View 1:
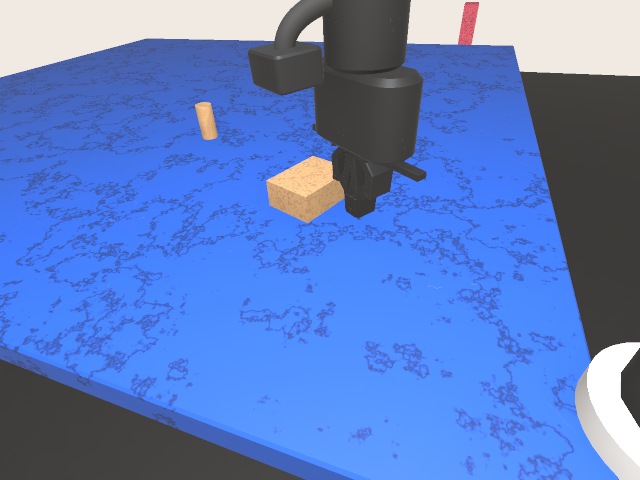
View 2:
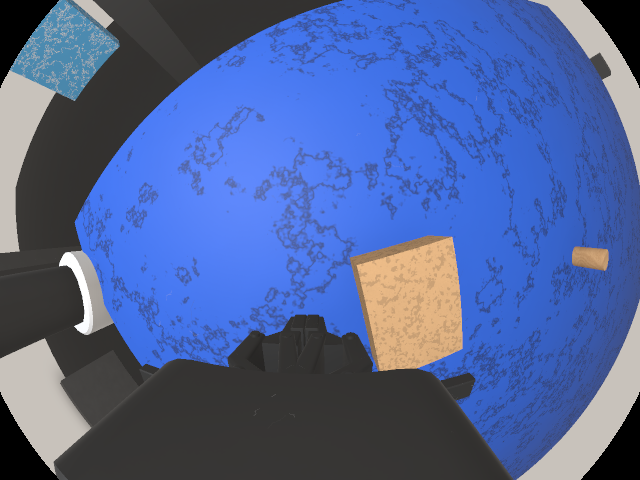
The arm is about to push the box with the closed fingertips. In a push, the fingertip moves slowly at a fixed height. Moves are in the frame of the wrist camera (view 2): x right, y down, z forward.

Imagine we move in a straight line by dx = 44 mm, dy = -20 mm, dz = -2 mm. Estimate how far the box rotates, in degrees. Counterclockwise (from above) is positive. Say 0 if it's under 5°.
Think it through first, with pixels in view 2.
The push goes from [307, 332] to [382, 299].
In view 2, it goes mostly right.
The center of mass is at [409, 306].
The push's line passes above the center of mass.
Pushing right, above the center of mass, turns it clockwise.
Answer: -15

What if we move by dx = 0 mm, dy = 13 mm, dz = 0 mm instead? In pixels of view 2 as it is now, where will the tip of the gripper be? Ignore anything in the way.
[307, 351]
